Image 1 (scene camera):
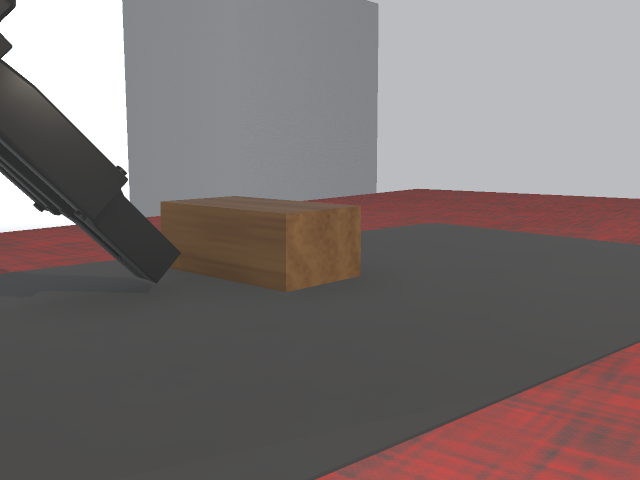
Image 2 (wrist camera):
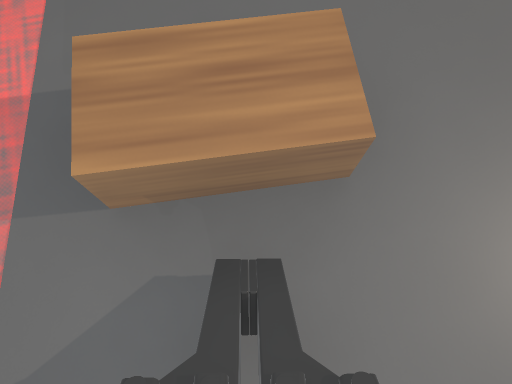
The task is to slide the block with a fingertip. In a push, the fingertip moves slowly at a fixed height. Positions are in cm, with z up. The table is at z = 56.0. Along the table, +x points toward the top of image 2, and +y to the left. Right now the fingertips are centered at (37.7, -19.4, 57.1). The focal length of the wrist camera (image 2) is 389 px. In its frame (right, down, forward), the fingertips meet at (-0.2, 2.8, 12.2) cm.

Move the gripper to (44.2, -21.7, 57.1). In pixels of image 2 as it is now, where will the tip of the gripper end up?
(311, 101)

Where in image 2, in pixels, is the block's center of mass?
(221, 112)

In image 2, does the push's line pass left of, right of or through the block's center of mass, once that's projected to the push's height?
Right of it

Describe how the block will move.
It slides, and turns counterclockwise by about 35° (seen from above).
